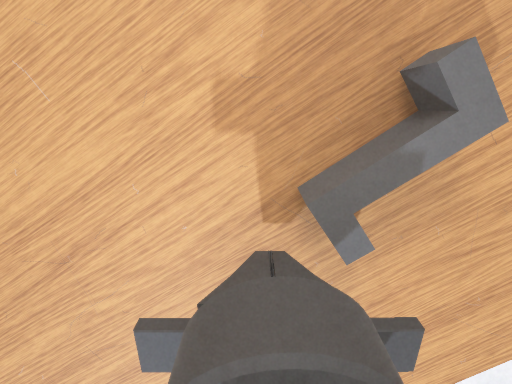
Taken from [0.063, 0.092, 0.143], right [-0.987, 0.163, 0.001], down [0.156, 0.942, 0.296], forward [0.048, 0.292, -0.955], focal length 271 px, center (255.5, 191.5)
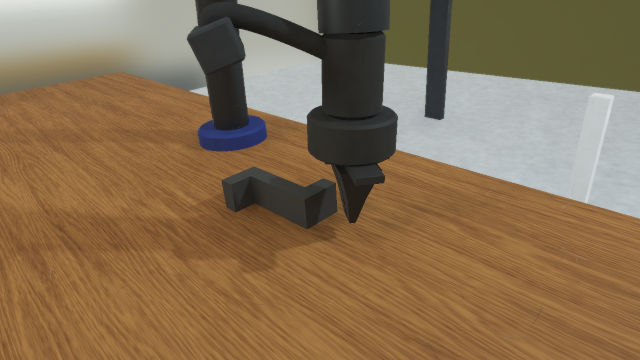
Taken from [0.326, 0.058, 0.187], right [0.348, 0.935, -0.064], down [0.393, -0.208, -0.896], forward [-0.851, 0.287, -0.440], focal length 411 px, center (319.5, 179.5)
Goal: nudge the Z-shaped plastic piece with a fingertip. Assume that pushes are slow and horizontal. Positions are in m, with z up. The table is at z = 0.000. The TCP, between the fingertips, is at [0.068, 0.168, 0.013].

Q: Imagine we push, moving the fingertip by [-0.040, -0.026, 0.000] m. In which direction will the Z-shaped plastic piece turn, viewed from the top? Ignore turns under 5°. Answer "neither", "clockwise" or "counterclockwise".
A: neither

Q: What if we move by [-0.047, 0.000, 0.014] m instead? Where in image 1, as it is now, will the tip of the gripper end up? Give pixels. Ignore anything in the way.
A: [367, 254]

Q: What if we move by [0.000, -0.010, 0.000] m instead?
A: [267, 237]

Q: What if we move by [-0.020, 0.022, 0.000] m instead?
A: [311, 282]

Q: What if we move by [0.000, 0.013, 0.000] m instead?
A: [273, 274]

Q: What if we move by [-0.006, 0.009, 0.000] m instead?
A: [283, 266]

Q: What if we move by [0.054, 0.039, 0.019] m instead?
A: [179, 353]

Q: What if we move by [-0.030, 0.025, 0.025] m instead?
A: [344, 319]
